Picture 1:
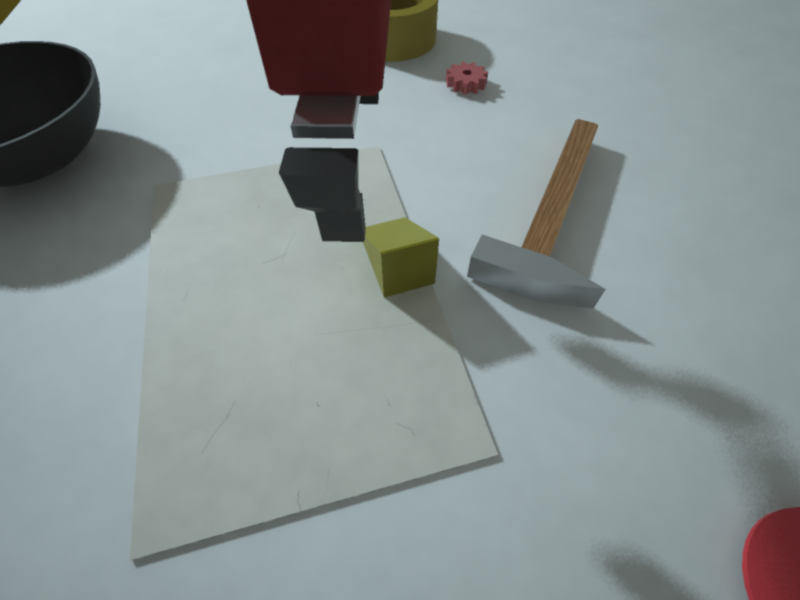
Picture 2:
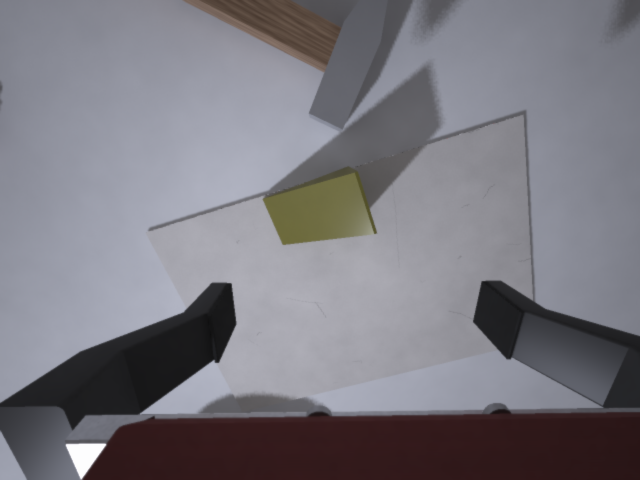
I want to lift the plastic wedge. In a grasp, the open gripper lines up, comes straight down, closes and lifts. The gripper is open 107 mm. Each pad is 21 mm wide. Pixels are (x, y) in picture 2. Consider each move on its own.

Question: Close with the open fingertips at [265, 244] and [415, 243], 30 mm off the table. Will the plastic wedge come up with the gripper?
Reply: No.

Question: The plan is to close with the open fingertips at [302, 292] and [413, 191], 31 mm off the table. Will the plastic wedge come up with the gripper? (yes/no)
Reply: no

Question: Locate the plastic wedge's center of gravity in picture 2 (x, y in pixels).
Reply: [327, 206]
